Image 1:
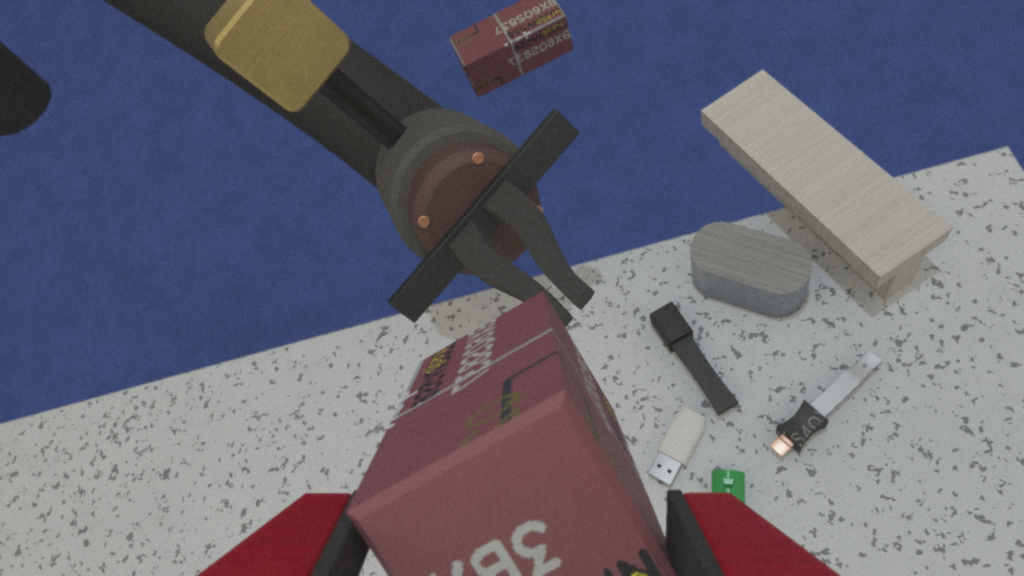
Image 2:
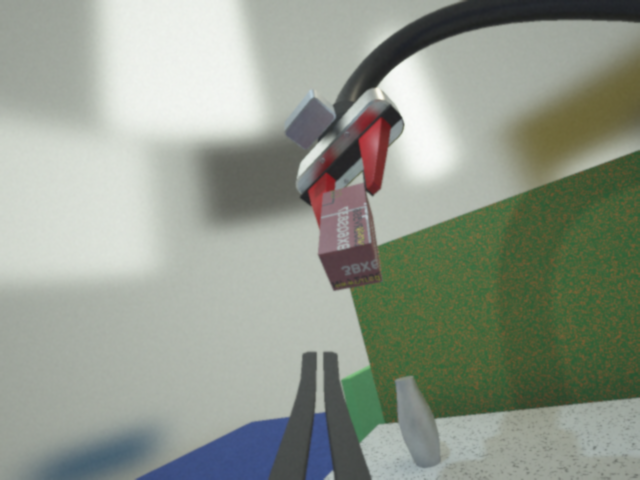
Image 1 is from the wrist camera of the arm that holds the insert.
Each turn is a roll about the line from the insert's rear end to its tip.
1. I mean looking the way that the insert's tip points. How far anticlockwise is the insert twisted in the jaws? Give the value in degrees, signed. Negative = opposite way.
30
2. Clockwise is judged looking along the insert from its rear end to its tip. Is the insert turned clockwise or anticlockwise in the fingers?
anticlockwise
